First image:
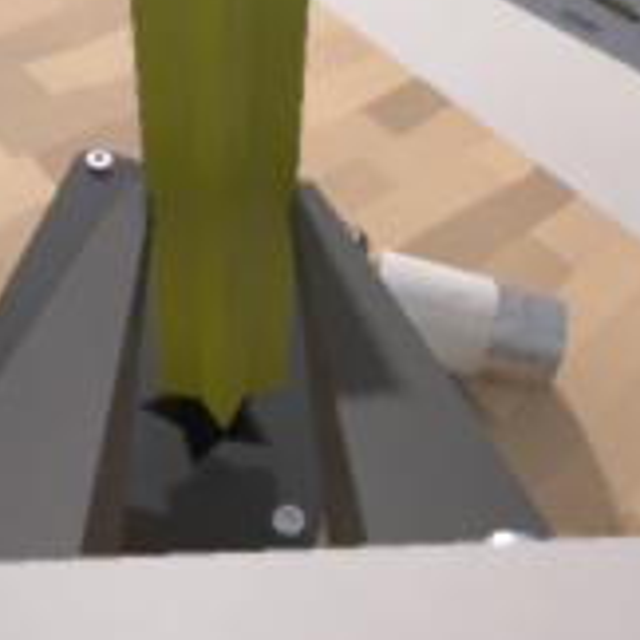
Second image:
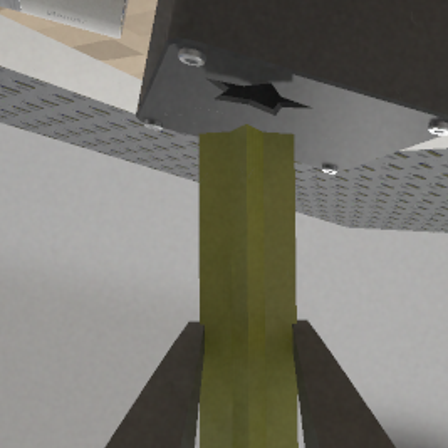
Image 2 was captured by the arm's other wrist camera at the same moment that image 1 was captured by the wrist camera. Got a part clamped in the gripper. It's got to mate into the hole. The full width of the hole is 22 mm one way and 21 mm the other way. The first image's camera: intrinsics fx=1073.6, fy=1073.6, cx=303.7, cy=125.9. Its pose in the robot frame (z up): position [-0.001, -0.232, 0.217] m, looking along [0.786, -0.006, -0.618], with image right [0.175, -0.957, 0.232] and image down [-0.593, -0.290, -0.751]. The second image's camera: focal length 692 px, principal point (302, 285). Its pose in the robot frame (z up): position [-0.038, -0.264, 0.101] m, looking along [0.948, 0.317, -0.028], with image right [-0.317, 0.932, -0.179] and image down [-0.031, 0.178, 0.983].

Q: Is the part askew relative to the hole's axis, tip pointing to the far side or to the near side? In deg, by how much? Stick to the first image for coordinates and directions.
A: far side, 5 degrees
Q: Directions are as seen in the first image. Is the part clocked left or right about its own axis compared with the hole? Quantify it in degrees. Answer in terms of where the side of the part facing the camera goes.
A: right, 15 degrees
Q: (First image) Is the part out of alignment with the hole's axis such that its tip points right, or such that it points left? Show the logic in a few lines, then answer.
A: Tip at (222, 372)
50 mm back along its center line: (221, 169)
If it were straight, that would be at (286, 163)
The difference has a component of 59.8 px left
At about 6.9 px/mm, that's 59.8 / 6.9 = 8.7 mm
Its rear end leans asin(8.7 / 50) = 10° that way, so its tip points right
Answer: right
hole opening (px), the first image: (211, 408)
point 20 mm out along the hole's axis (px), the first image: (232, 338)
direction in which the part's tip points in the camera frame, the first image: [-0.05, 0.74, 0.67]
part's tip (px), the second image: (246, 137)
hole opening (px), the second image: (255, 97)
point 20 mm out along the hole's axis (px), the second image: (239, 182)
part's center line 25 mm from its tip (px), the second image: (247, 245)
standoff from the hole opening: 9.3 mm
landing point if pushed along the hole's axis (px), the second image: (254, 98)
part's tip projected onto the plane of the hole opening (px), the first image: (213, 403)
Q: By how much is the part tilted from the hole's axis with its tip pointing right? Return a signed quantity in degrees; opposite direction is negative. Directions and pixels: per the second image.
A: -11
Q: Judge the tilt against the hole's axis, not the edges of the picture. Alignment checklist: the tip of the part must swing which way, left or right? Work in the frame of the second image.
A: right
